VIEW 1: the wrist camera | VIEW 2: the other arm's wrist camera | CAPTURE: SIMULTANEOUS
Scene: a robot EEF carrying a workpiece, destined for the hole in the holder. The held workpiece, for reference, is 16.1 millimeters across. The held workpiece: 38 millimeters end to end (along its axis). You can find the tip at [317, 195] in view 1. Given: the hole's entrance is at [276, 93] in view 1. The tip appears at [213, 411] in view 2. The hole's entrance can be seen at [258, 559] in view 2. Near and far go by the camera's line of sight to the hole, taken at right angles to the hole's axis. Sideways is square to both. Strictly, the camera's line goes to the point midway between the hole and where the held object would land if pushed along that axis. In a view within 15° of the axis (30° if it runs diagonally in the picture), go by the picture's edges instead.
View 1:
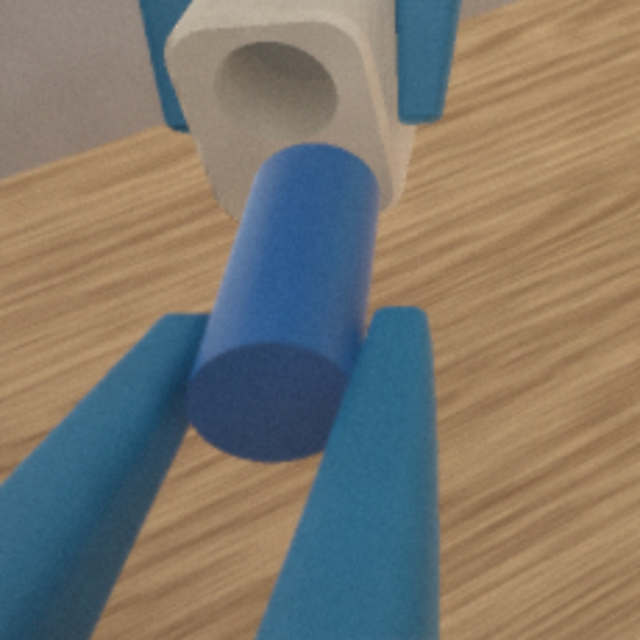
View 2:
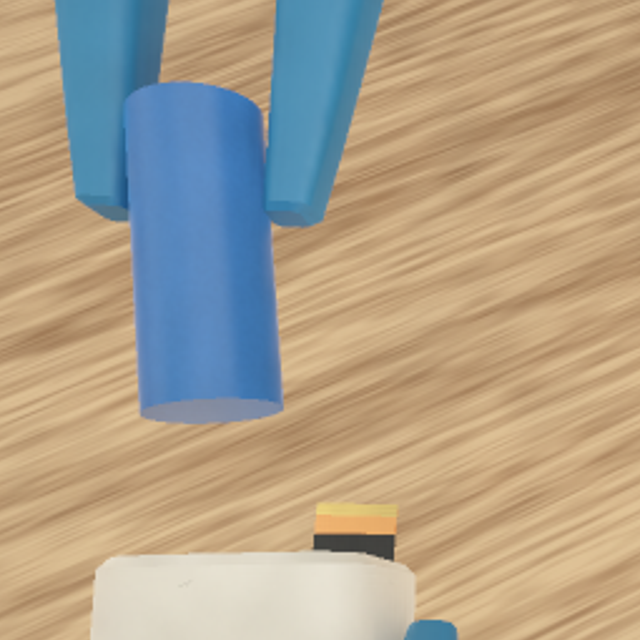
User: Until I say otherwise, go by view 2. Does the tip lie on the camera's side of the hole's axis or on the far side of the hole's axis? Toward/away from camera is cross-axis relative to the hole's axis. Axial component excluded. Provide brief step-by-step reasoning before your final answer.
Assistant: View 2: tip at [213, 411], hole at [258, 559]
View 1: tip at [317, 195], hole at [276, 93]
Let g be the gap along the axis, d the offset away from view 2's camera, and s the offset to the right in view 2
s ≈ -5.6 mm
In view 2 it looks 17.8 mm out along the axis: 1.0 g - 0.06 d = 17.8
In view 1 it looks 9.7 mm across the axis (right is positive): 0.8 d - 0.6 s = 9.7
Solving: g = 18.3 mm, d = 7.9 mm
So: Far side
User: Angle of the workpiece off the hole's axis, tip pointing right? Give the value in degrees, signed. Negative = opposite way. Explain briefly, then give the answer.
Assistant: Tip at [213, 411]
30 mm back along its center line: [199, 176]
If it were straight, that would be at [227, 181]
The difference has a component of 27.6 px left
At about 8.71 px/mm, that's 27.6 / 8.71 = 3.2 mm
Its rear end leans asin(3.2 / 30) = 6° that way, so its tip points right
So: +6
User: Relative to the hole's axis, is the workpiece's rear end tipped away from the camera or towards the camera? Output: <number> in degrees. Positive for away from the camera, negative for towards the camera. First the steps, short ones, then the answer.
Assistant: Tip at [213, 411]
30 mm back along its center line: [199, 176]
If it were straight, that would be at [227, 181]
The difference has a component of 2.6 px towards the camera
At about 3.5 px/mm, that's 2.6 / 3.5 = 0.7 mm
Its rear end leans asin(0.7 / 30) = 1° that way, so its tip points away from the camera
So: -1
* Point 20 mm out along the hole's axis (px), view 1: [240, 175]
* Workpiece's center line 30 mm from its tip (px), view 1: [284, 349]
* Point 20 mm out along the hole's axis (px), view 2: [266, 385]
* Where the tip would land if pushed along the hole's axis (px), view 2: [205, 563]
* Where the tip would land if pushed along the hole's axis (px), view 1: [341, 120]
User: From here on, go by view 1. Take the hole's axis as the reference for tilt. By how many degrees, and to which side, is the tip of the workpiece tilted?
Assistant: 3° to the left
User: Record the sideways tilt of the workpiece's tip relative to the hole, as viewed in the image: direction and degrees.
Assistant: Left, 3°
